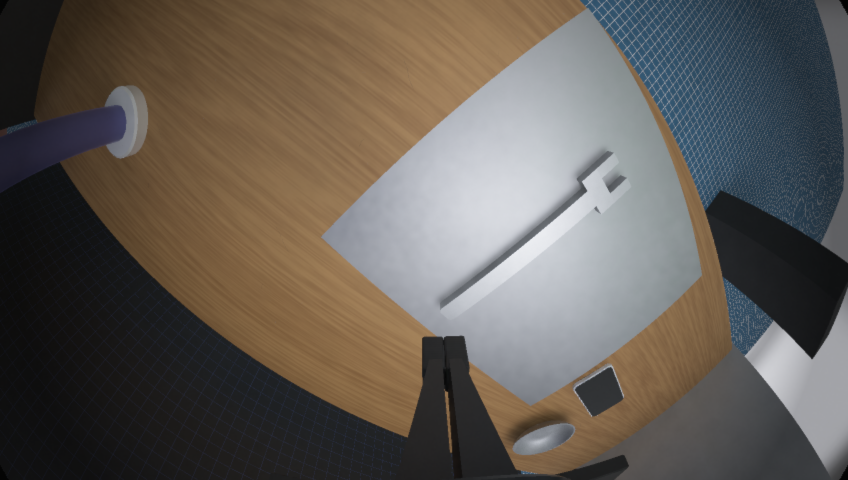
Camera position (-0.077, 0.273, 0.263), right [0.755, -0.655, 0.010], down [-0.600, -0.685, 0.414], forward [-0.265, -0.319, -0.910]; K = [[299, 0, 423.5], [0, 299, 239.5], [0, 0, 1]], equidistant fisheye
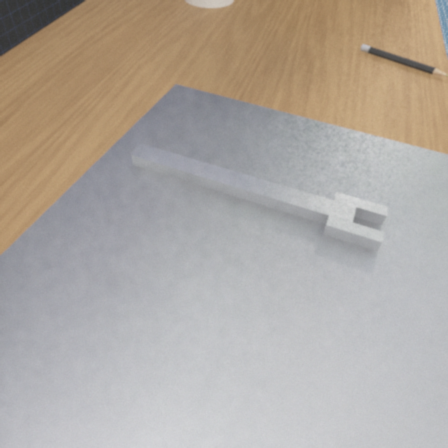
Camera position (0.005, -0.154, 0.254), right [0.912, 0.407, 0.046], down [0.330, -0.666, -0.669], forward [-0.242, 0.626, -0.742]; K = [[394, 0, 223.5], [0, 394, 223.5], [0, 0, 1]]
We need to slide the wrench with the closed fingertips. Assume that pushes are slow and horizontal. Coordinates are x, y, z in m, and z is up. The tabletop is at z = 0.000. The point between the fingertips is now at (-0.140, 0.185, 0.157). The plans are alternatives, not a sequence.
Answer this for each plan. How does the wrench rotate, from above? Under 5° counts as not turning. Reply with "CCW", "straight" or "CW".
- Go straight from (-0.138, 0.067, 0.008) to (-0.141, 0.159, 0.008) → CW
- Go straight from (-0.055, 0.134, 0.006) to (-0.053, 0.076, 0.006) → CW
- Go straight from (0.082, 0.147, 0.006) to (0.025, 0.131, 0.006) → straight
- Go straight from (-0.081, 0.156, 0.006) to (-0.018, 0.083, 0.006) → CW
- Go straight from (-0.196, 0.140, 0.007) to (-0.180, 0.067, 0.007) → CCW
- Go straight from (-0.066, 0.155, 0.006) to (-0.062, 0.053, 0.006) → CCW
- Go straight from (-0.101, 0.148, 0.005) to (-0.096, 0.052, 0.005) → CCW
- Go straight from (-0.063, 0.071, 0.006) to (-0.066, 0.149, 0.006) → CW
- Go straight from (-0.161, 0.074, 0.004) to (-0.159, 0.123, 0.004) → CW
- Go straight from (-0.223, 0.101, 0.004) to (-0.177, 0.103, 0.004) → straight
